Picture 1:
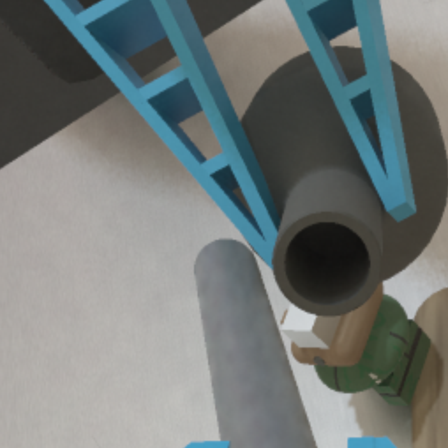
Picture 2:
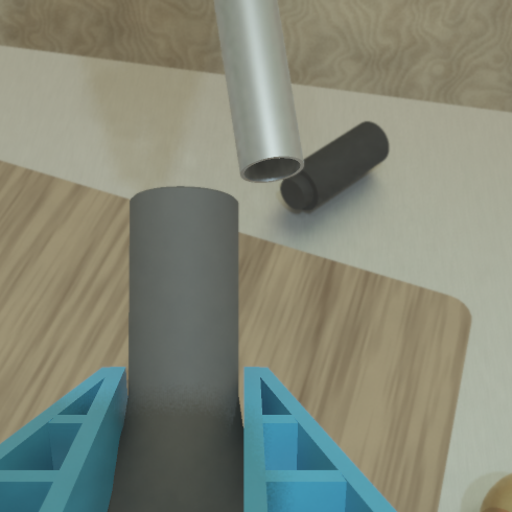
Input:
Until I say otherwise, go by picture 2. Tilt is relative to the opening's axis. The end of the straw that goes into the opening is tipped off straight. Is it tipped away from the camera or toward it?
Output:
toward

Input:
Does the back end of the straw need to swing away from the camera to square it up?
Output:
No

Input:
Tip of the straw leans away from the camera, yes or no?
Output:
No

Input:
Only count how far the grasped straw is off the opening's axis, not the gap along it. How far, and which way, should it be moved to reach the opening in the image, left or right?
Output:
13.6 mm left

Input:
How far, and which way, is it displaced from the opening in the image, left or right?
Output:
13.6 mm right

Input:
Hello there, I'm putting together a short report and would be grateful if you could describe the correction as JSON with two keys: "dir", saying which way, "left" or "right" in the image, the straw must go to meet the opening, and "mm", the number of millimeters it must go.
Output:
{"dir": "left", "mm": 13.6}

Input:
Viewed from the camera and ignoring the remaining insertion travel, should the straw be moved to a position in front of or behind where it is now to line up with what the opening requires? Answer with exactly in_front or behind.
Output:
behind

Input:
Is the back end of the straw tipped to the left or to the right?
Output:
left

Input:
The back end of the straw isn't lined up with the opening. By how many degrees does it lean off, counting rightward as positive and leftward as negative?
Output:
-8°

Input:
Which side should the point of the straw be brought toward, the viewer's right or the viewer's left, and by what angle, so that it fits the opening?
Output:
The viewer's left, 8°
